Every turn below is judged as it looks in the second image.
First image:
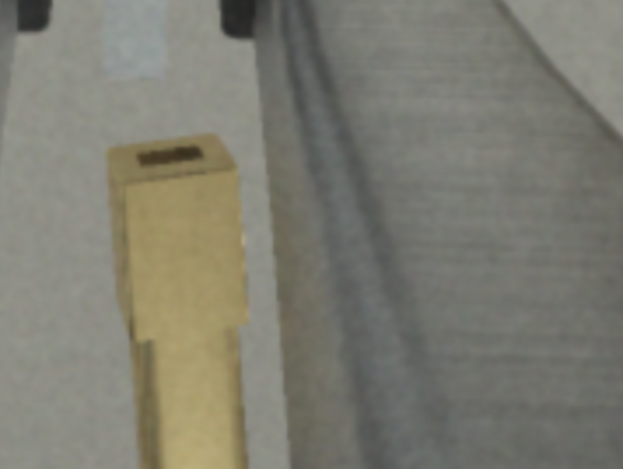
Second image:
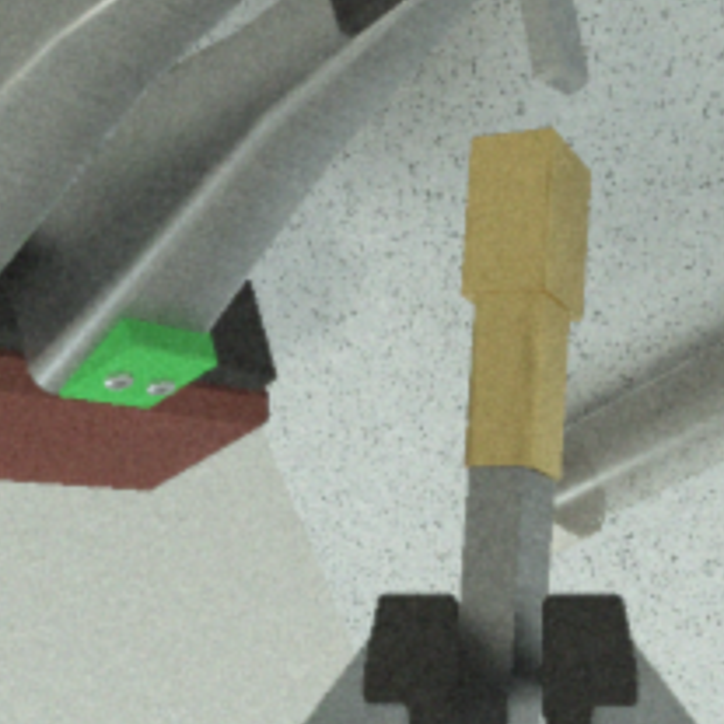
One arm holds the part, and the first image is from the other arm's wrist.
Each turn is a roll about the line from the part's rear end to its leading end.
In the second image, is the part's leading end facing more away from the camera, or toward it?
away

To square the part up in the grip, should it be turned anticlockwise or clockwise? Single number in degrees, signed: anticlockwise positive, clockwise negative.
-21.9

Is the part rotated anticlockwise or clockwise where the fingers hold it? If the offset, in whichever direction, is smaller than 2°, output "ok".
anticlockwise
